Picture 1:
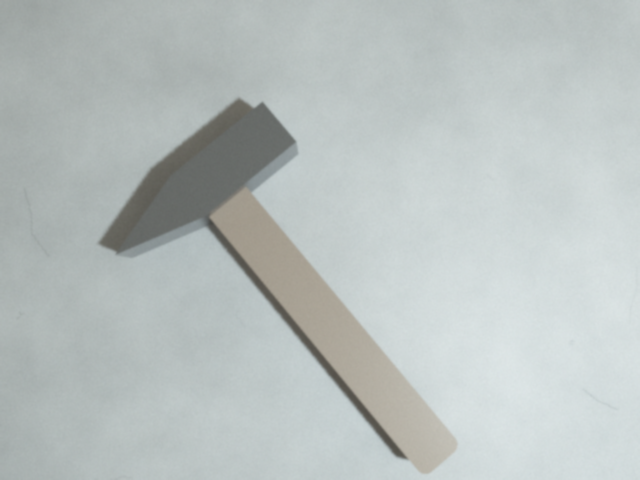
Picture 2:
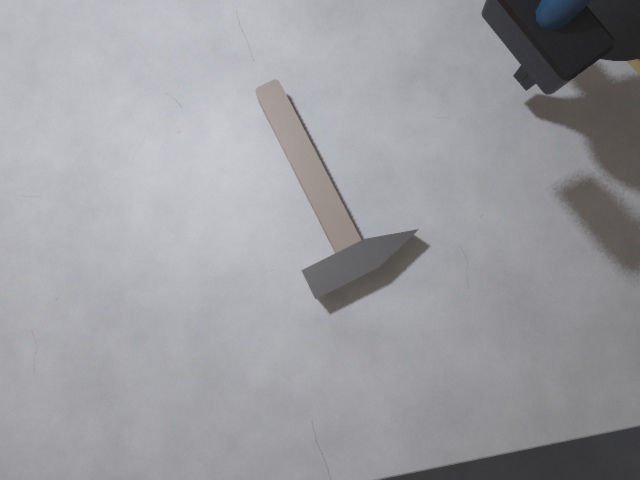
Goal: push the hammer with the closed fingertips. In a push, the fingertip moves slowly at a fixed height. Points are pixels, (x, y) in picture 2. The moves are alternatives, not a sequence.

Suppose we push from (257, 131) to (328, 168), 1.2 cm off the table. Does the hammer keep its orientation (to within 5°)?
No.

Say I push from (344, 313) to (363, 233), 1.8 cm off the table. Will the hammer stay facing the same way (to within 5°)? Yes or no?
No

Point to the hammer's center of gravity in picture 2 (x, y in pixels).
(347, 253)

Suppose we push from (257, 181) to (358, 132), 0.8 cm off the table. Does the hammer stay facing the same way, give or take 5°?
No

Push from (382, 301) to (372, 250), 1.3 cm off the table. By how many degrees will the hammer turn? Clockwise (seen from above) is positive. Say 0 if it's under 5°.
-21

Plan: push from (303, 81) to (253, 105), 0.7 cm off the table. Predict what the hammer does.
It slides, and turns counterclockwise by about 10° (seen from above).

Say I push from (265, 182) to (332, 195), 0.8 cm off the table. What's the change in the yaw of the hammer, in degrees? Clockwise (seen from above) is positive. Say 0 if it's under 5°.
25

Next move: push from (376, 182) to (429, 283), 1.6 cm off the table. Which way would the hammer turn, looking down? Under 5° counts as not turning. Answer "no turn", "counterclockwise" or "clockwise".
clockwise

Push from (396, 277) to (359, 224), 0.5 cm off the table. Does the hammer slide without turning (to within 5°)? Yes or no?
No
